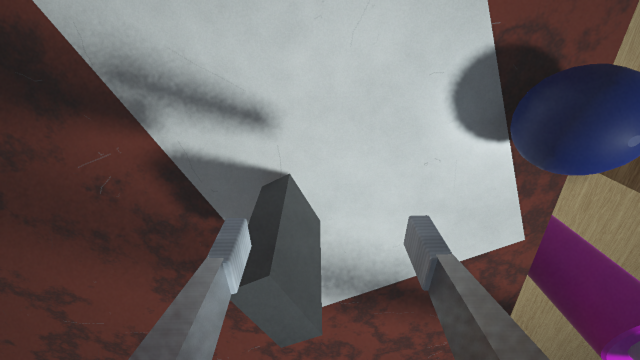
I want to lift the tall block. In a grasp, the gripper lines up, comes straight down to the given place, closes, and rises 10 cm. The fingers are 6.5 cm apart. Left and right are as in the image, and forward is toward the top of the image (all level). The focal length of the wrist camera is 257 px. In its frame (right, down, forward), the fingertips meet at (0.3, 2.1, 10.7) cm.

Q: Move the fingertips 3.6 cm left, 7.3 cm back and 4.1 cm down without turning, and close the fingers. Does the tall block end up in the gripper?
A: No

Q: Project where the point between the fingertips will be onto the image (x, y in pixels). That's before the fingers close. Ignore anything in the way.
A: (271, 274)
